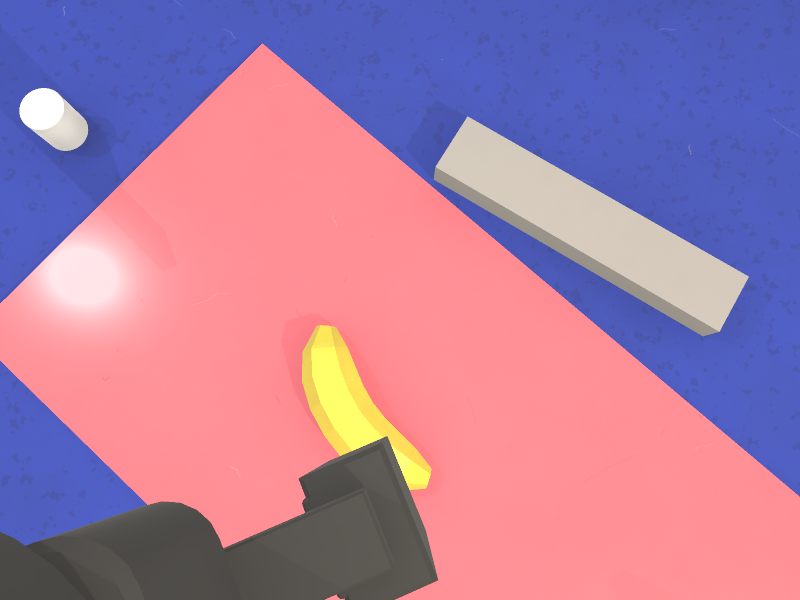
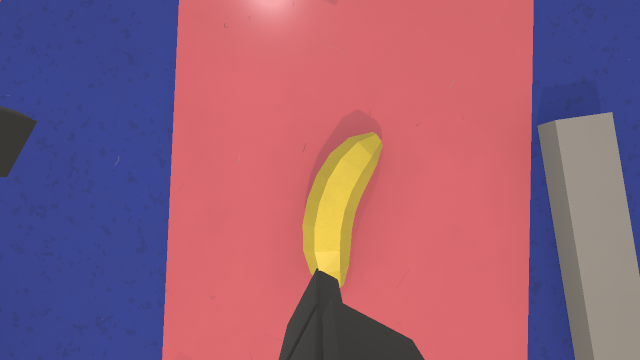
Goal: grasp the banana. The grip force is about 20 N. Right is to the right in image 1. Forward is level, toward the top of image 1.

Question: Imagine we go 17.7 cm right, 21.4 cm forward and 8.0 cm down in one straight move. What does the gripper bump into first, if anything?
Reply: Nothing
